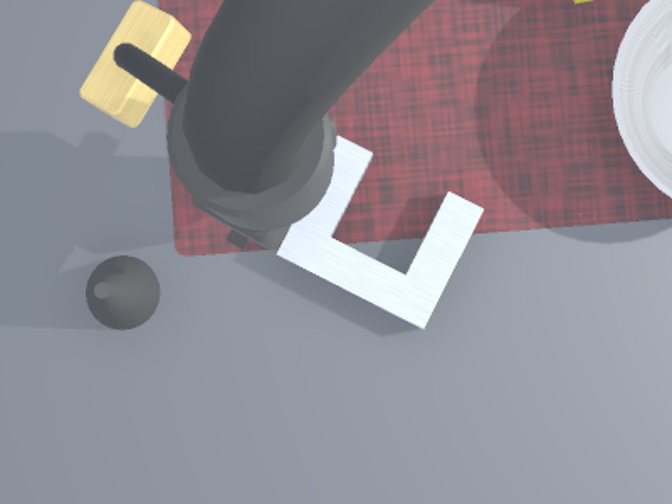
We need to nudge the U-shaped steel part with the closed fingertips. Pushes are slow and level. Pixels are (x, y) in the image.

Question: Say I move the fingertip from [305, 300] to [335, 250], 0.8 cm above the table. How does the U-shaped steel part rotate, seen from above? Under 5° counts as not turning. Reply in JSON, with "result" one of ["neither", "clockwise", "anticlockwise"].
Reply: {"result": "clockwise"}
